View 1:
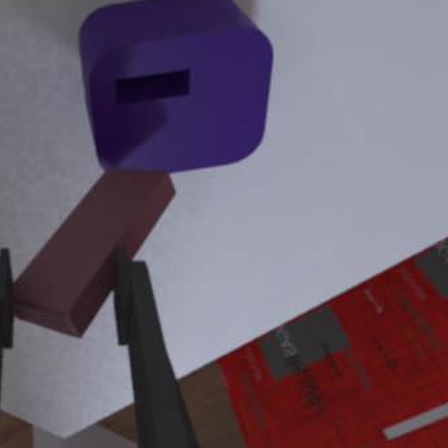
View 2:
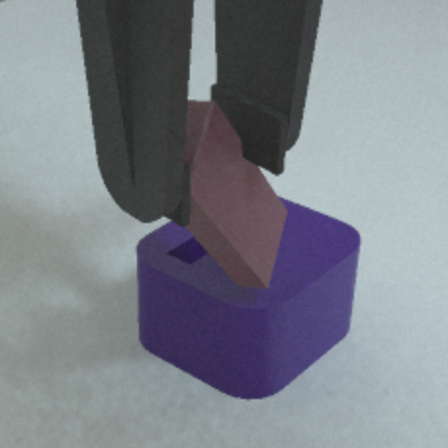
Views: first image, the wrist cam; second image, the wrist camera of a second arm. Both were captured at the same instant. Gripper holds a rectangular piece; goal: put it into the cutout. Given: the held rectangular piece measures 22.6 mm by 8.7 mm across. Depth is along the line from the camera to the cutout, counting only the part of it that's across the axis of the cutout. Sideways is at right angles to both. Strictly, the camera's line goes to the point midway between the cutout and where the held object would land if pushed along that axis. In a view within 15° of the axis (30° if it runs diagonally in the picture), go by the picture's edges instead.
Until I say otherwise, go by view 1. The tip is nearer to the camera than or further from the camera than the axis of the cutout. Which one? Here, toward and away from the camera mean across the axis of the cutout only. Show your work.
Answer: View 1: tip at (142, 178), cutout at (152, 87)
View 2: tip at (263, 249), cutout at (204, 242)
Let g be the gap along the axis, d the offset away from view 1's camera, and s the offset to the right in view 1
s ≈ -12.7 mm
In view 1 it looks 25.0 mm out along the axis: 0.54 g + 0.84 d + 0.06 s = 25.0
In view 2 it looks -1.5 mm out along the axis: 0.85 g - 0.22 d + 0.48 s = -1.5
Solving: g = 11.4 mm, d = 23.3 mm
Answer: Further
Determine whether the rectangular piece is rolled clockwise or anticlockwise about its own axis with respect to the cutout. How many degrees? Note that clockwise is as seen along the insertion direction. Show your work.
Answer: Across its tip, its midline runs from (138, 169) to (145, 187)
Matched to the cutout, that would run from (141, 169) to (142, 186)
So it's rolled about 18° anticlockwise
Answer: Anticlockwise, 18°
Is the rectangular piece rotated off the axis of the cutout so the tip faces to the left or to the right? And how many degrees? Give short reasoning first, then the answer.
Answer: Tip at (142, 178)
50 mm back along its center line: (54, 297)
If it were straight, that would be at (183, 312)
The difference has a component of 120.5 px to the left
At about 3.96 px/mm, that's 120.5 / 3.96 = 30.4 mm
Its back end leans asin(30.4 / 50) = 37° that way, so its tip points to the right
Answer: Right, 37°
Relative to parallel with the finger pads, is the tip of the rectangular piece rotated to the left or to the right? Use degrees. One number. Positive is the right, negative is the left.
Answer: 35
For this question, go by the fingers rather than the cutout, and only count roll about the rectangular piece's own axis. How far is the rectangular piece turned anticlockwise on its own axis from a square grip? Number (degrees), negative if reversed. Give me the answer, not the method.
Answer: 27
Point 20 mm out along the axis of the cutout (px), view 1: (168, 123)
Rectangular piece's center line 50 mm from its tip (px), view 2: (194, 158)
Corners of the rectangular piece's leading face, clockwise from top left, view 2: (260, 212), (285, 214), (267, 287), (241, 284)
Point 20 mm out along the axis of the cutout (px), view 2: (205, 182)
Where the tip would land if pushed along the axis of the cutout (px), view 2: (261, 285)
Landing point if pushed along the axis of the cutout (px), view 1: (135, 156)
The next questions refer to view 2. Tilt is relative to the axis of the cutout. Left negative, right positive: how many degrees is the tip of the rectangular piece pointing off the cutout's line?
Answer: 20°
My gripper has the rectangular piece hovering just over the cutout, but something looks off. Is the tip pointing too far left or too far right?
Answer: Too far right.
